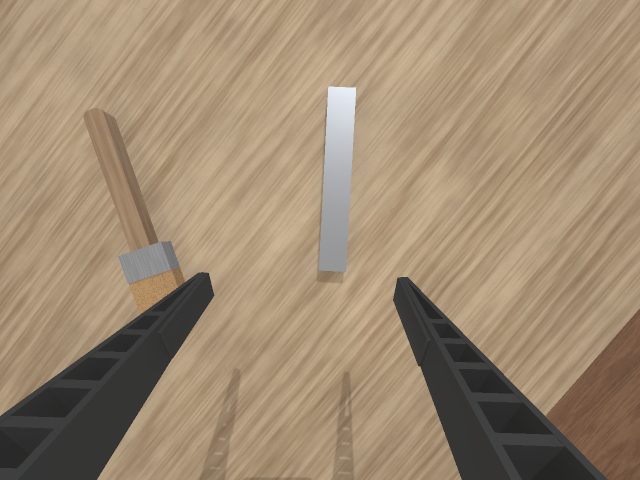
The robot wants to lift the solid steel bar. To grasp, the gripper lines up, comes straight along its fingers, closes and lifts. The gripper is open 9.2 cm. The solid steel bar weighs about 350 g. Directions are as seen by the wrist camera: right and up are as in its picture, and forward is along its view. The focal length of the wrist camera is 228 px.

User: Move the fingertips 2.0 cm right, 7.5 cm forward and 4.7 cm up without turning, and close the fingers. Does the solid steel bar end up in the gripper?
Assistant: No.
